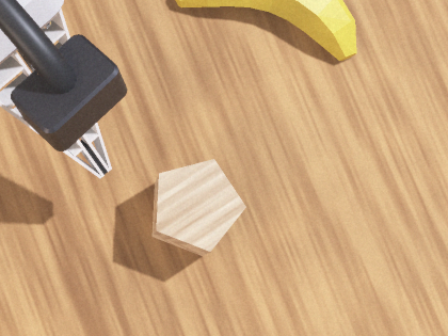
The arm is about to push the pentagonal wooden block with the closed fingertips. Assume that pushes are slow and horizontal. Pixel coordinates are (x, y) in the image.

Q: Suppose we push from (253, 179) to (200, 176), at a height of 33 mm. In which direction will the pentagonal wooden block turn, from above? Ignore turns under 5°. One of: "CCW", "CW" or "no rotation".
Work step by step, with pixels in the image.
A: In the image, it goes mostly left.
The center of mass is at (193, 208).
The push's line passes above the center of mass.
Pushing left, above the center of mass, turns it counterclockwise.
Answer: CCW
